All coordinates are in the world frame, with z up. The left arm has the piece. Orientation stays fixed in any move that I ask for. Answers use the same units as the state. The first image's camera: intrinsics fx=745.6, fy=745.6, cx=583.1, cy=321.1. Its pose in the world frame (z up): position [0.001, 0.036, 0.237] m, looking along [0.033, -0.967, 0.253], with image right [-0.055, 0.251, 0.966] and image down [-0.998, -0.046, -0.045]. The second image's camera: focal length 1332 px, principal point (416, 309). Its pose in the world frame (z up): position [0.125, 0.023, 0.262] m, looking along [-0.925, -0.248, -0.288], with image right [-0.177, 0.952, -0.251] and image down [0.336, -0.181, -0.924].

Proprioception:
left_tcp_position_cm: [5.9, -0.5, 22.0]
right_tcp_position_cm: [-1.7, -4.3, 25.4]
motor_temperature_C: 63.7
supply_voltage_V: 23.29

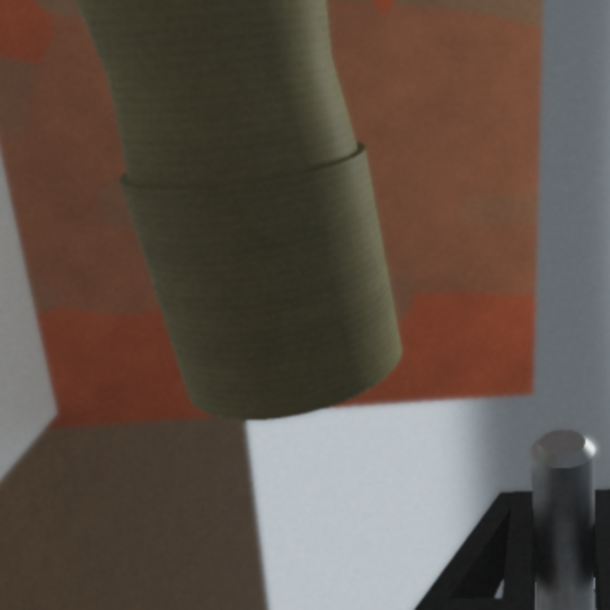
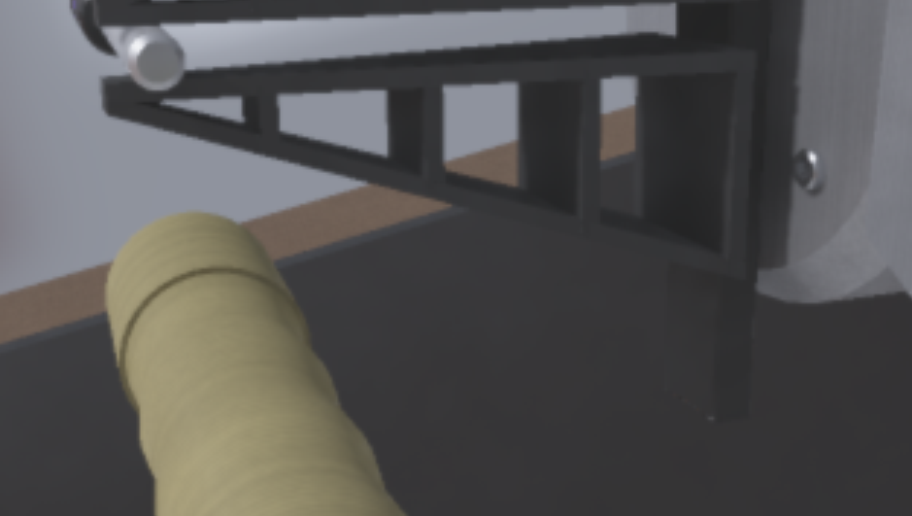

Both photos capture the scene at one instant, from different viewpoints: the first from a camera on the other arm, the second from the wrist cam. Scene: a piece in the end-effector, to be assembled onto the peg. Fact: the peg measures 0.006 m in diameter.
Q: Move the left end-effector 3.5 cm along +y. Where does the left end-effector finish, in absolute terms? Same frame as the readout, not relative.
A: [5.9, 3.0, 22.0]
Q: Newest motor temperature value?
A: 63.7 C
